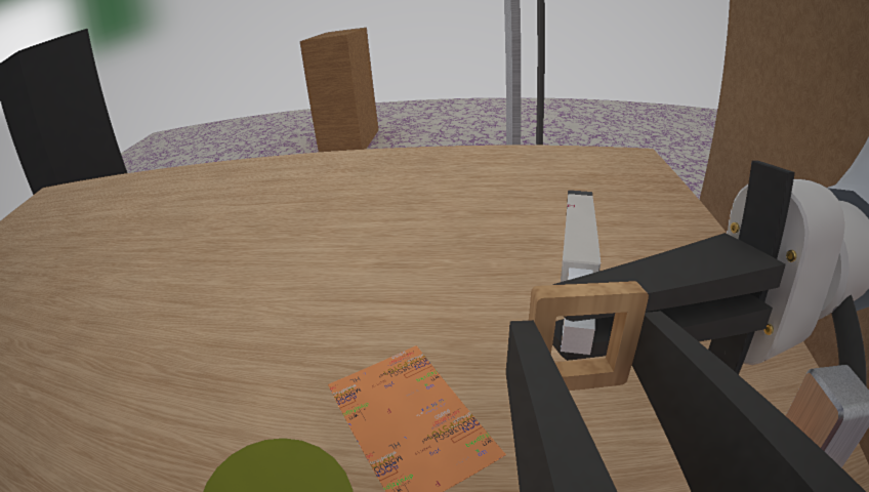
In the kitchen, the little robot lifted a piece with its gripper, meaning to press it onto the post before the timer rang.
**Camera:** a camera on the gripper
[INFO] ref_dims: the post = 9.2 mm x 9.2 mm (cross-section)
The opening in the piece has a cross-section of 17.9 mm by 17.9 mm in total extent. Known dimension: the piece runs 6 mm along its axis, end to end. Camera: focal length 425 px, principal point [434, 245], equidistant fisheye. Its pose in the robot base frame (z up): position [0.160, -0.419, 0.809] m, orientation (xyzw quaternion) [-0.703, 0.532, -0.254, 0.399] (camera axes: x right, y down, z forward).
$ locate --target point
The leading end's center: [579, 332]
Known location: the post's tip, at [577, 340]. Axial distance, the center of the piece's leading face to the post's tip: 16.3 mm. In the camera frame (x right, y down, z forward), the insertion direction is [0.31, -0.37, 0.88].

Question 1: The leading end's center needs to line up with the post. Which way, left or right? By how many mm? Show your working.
Leading end at [579, 332], post at [577, 340]
Gap along the axis ≈ 16.3 mm
Pushed straight on, it lands at [580, 301]
Its miss has a component of 1.7 px right
Scale that way ≈ 3.37 px/mm
Offset = 1.7 / 3.37 = 0.5 mm
So: 0.5 mm left

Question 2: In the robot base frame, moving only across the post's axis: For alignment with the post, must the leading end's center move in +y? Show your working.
Move right ≈ -0.5 mm, along [0.03, -0.99, 0.13]
Move away from the camera ≈ 13.5 mm, along [-0.20, -0.13, -0.97]
y: -0.5 × -0.99 + 13.5 × -0.13 = -1.3 mm
So: No

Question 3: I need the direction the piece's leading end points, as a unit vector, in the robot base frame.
[0.92, 0.32, -0.20]

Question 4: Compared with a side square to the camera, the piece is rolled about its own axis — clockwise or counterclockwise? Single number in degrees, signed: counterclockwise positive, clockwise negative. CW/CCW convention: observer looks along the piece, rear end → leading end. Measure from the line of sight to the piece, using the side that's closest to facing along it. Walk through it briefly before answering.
Across its leading end, its midline runs from [526, 335] to [628, 328]
Square to the camera, that would run from [531, 358] to [626, 304]
So it's rolled about 32° clockwise
So: -32

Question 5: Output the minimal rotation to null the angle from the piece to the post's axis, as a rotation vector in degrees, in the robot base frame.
[-4, -1, -18]

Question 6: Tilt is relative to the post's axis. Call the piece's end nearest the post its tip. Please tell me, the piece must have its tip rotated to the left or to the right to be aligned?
To the right.

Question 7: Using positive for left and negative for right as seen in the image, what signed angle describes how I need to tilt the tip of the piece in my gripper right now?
-19°

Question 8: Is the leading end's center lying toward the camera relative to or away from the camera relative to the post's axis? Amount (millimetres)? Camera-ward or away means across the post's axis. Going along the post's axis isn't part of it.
13.5 mm toward

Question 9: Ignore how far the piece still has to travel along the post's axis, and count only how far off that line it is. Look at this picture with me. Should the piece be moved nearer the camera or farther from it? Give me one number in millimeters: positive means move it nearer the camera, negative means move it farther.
-13.5 mm

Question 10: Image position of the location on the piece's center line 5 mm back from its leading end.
[585, 343]

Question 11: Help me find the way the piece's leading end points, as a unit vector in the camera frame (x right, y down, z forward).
[-0.01, -0.37, 0.93]

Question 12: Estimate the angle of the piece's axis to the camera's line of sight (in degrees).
39

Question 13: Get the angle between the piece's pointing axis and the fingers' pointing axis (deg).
0
